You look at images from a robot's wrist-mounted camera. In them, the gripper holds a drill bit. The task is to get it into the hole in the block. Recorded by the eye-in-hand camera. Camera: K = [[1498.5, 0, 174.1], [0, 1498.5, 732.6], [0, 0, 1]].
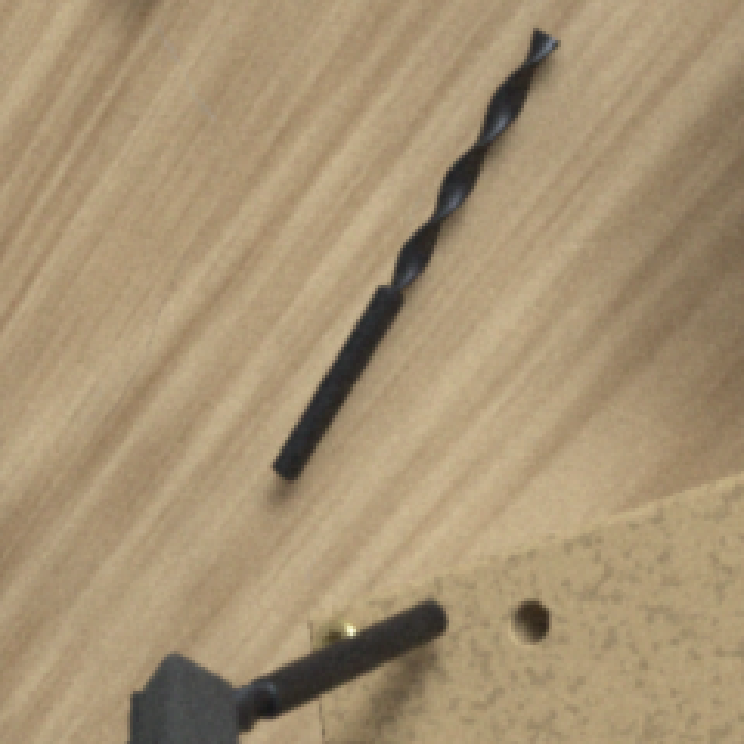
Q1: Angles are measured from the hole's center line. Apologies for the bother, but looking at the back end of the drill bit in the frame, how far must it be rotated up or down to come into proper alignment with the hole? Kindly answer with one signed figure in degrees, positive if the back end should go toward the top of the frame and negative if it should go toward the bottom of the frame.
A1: +22°
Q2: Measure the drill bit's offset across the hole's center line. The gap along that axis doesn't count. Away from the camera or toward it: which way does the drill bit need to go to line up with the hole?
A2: toward
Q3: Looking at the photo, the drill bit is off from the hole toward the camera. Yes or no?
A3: No
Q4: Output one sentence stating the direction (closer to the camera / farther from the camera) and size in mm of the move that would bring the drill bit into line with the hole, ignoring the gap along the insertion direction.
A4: Move it 10.1 mm closer to the camera.
